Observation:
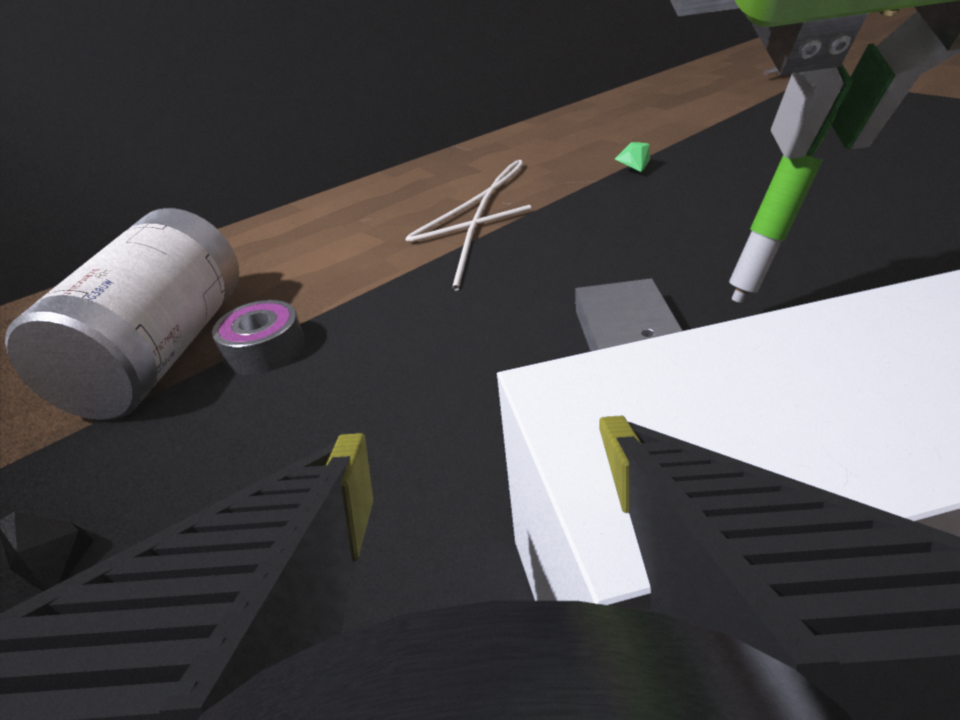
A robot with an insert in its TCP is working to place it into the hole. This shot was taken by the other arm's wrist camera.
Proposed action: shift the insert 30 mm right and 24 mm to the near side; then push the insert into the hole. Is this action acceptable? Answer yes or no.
No. That move goes the wrong way. Tilt the insert's rear end 16 degrees left and 17 degrees to the near side, pivoting on its lower end. Move the insert 30 mm left and 24 mm to the near side. Then slide it straight in.
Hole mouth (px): (647, 333)
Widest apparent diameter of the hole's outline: 13 px
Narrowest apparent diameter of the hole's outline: 7 px
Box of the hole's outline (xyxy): [641, 329, 654, 336]
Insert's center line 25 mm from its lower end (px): (766, 236)
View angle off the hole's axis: 56 degrees
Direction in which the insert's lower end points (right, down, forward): [-0.26, 0.87, 0.43]
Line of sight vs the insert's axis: 77 degrees
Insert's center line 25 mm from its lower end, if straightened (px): (746, 238)
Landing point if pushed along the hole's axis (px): (736, 304)
